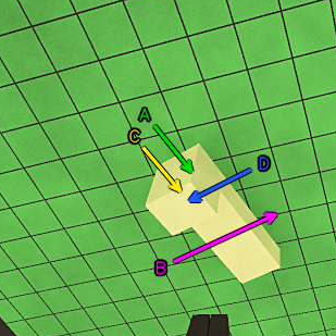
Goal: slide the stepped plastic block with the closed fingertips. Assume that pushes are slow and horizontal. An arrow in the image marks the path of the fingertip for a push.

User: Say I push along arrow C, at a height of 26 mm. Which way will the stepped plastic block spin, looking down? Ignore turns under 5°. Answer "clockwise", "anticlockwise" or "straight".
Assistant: straight
